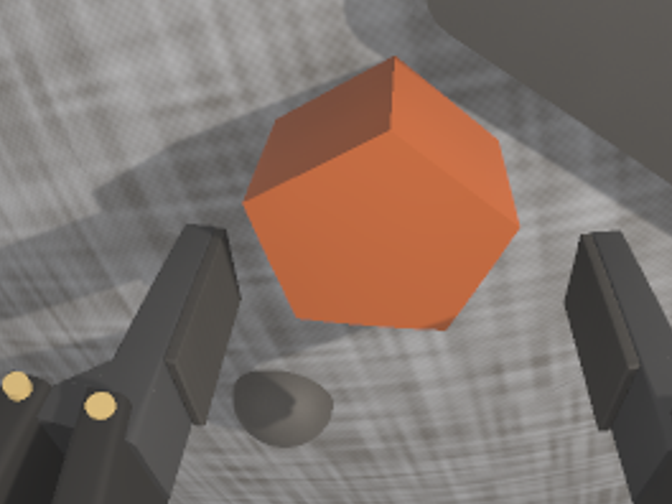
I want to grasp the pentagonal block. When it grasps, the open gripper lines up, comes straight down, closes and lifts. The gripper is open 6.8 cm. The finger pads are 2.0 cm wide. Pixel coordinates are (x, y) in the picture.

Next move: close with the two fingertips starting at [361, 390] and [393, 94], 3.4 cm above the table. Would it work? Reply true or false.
false
